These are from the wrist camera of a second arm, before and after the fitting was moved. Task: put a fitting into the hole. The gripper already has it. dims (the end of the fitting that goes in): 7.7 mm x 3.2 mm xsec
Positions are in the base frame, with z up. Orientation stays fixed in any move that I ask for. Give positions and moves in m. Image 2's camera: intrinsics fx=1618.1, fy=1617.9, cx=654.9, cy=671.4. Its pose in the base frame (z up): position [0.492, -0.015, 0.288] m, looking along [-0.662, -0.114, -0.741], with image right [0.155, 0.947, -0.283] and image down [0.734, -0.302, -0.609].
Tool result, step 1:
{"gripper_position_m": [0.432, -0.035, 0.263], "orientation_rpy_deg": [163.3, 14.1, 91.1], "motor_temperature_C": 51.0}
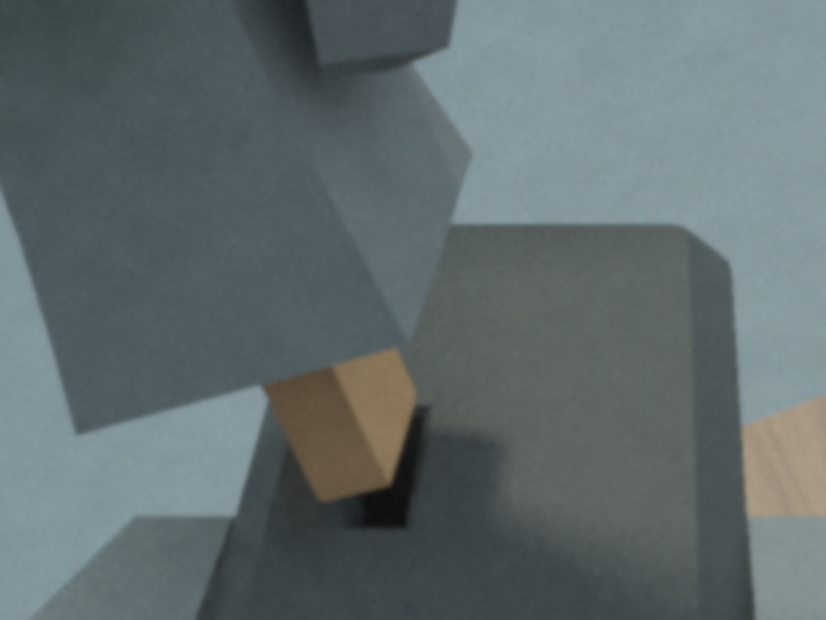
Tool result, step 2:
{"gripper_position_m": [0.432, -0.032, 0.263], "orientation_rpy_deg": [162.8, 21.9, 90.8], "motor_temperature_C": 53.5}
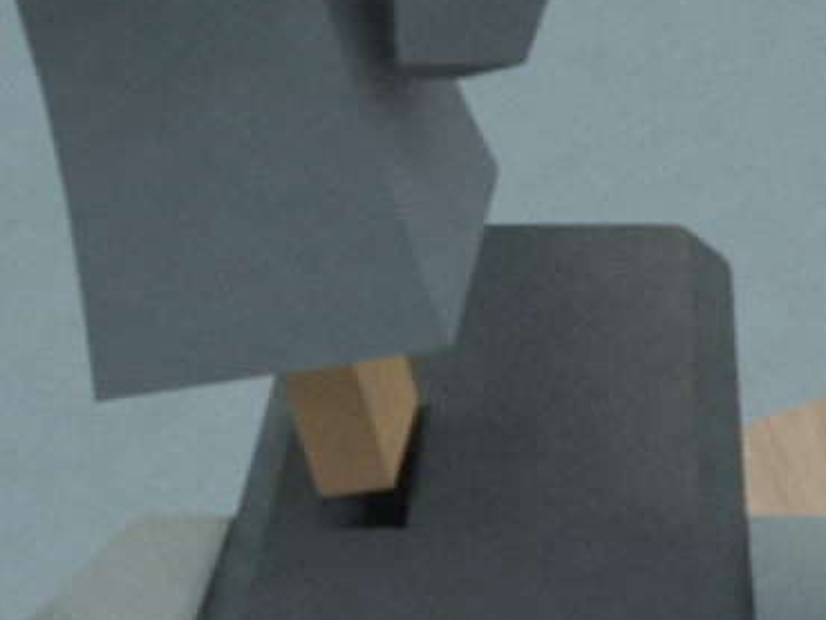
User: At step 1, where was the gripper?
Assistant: [0.432, -0.035, 0.263]
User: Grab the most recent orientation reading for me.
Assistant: [162.8, 21.9, 90.8]
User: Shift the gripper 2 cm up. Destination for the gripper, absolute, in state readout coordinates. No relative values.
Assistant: [0.432, -0.032, 0.283]
